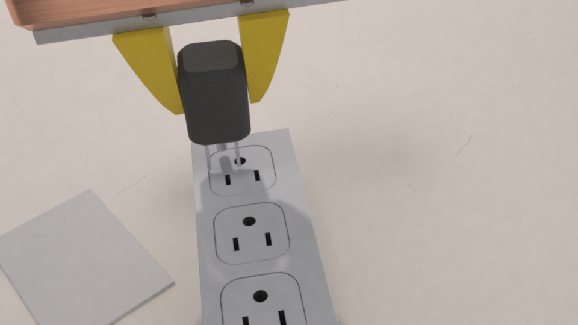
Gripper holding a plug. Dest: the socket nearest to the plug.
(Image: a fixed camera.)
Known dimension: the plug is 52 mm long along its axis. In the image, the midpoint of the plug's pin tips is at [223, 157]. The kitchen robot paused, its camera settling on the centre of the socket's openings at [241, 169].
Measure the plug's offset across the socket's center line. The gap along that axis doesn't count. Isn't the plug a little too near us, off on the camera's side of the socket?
No
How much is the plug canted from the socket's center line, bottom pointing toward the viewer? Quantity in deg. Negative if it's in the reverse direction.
0.4
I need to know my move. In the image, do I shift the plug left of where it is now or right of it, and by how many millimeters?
Right of it, 7.0 mm
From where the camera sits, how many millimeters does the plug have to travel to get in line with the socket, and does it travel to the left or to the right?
7.0 mm, to the right
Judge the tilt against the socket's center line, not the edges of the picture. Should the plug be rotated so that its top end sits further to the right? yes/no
no
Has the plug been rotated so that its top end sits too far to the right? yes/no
yes
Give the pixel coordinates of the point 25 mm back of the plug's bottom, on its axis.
[217, 111]
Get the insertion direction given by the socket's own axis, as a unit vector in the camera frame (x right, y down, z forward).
[0.06, 0.75, 0.66]
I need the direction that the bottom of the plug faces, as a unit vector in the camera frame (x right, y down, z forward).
[0.03, 0.75, 0.65]
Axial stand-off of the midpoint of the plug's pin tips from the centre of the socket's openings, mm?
3.4 mm
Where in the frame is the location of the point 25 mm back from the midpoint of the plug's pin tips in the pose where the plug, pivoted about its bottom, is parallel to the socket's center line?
[215, 112]
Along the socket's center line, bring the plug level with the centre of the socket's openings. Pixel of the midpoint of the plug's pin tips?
[224, 163]
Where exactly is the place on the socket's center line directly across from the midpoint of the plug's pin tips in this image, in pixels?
[240, 163]
